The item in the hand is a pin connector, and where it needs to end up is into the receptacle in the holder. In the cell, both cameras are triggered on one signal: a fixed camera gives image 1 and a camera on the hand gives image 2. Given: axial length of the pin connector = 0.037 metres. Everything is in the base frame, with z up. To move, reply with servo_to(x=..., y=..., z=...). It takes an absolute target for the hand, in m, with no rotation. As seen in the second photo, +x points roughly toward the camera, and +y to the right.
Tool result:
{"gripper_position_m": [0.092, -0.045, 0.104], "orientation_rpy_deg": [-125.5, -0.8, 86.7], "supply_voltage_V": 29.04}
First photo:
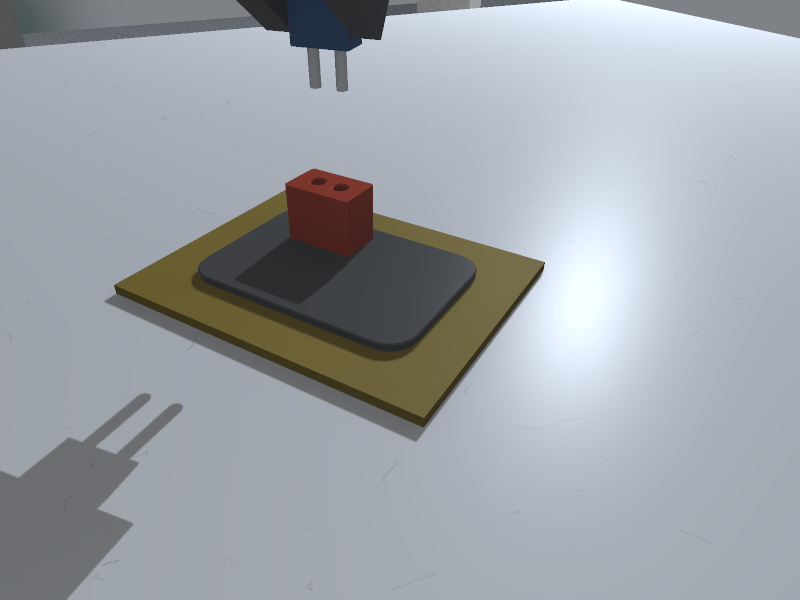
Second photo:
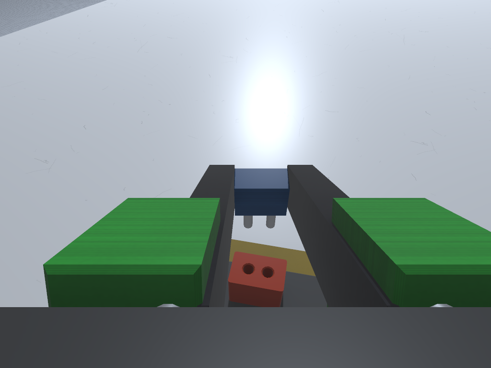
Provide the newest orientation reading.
[-125.5, -0.8, 86.7]
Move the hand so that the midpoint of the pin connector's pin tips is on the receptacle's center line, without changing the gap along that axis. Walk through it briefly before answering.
Now at [0.092, -0.045, 0.104]
Move by [0.006, 0.001, 0.000]
x: 0.092 + 0.006 = 0.098
y: -0.045 + 0.001 = -0.044
z: 0.104 + 0.000 = 0.104
Answer: servo_to(x=0.098, y=-0.044, z=0.104)
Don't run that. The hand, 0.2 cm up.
servo_to(x=0.092, y=-0.045, z=0.106)
